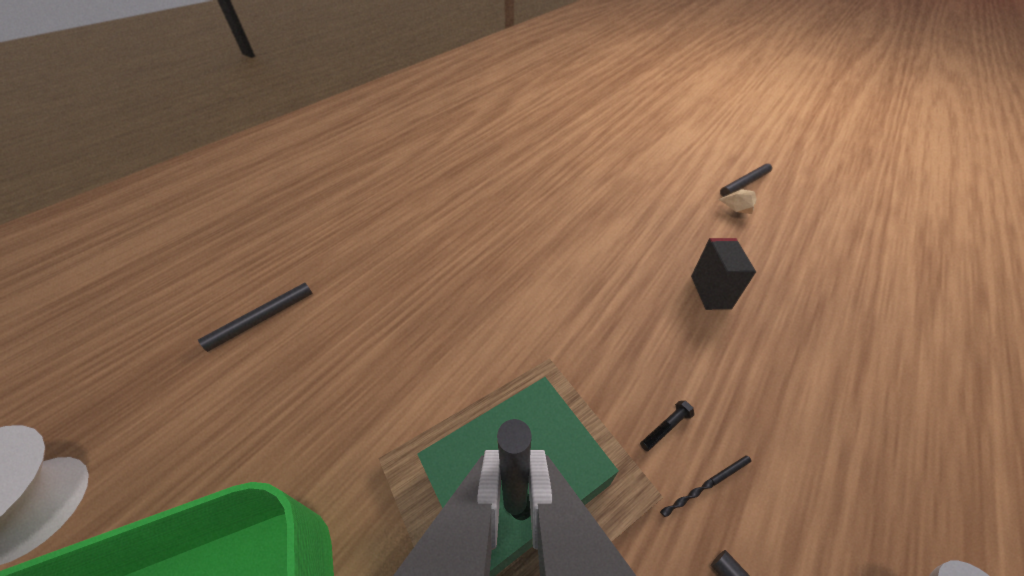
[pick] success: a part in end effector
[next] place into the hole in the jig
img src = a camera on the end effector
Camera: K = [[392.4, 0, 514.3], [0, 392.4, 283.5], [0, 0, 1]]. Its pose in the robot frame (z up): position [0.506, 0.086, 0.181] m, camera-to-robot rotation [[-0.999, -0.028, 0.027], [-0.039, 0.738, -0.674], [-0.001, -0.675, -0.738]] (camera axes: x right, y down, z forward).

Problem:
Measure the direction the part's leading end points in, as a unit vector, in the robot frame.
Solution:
[0.00, 0.00, -1.00]
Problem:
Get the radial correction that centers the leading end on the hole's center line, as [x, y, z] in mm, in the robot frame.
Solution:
[-2.7, 0.3, 0.0]
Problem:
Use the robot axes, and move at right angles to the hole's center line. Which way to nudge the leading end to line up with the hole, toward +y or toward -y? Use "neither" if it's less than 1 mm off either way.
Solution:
neither
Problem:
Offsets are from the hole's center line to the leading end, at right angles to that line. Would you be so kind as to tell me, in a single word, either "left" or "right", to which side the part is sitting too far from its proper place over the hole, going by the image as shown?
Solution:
left
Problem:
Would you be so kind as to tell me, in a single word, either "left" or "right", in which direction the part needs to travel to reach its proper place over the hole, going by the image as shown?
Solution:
right
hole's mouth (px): (521, 506)
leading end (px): (515, 501)
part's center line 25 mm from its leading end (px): (514, 484)
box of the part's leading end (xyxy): [503, 488, 526, 514]
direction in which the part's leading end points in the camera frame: [0.00, 0.67, 0.74]
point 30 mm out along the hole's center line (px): (522, 485)
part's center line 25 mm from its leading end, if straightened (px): (515, 484)
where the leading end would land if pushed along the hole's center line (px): (515, 505)
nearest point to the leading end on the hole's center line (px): (521, 502)
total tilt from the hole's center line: 0°
